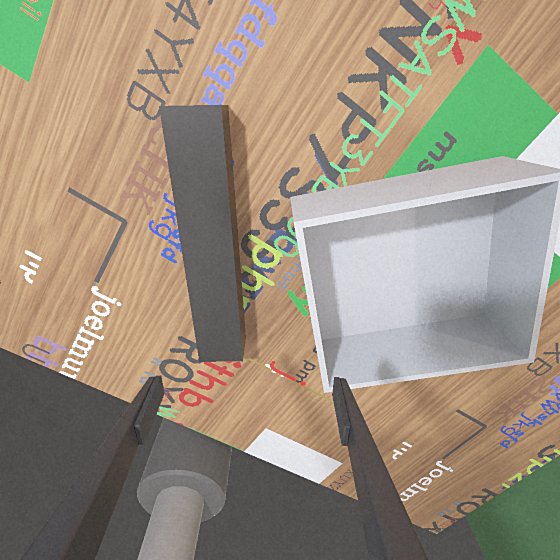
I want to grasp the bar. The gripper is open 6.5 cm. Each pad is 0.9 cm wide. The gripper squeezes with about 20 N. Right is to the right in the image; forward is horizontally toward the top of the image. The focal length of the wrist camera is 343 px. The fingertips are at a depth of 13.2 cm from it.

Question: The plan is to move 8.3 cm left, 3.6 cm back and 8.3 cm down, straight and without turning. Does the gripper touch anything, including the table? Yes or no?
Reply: No
